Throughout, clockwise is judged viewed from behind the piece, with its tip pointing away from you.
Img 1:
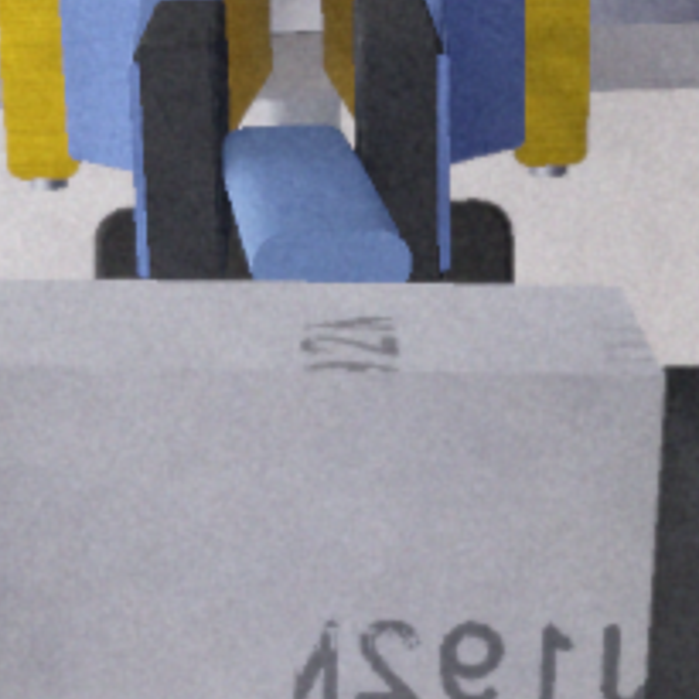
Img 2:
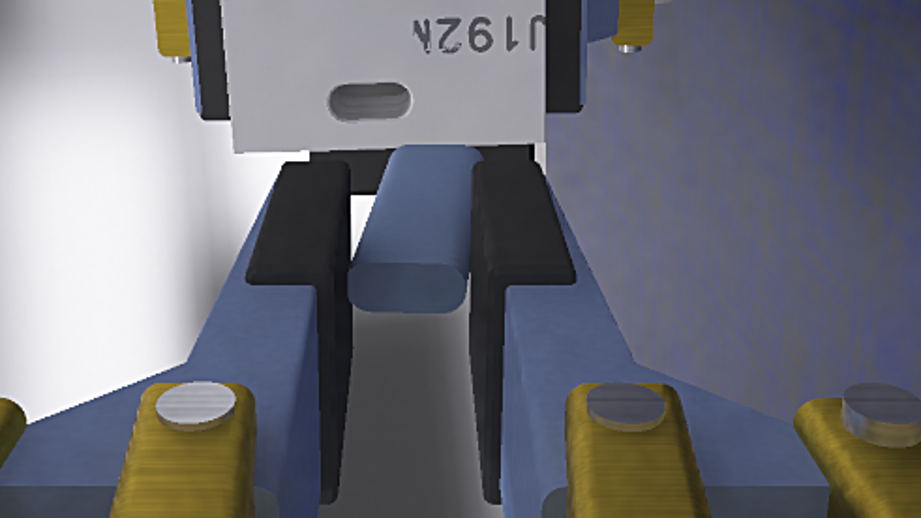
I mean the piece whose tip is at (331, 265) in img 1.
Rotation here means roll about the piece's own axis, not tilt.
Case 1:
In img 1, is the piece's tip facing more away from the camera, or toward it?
Toward
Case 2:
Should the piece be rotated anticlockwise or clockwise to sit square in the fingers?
Clockwise
